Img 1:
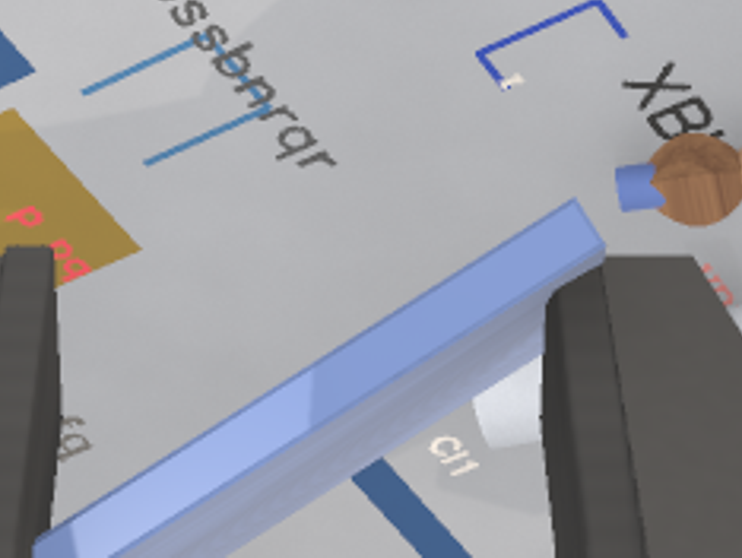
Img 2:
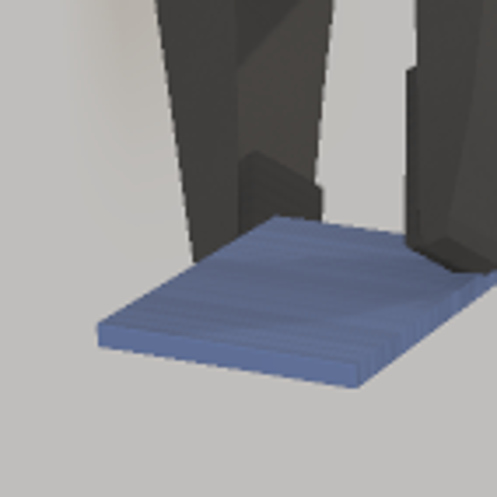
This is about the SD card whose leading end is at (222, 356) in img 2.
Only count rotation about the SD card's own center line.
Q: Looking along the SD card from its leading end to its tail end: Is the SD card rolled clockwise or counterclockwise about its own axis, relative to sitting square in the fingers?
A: clockwise

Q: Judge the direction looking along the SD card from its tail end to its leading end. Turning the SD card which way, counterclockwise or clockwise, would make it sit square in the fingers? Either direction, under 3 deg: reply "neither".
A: clockwise
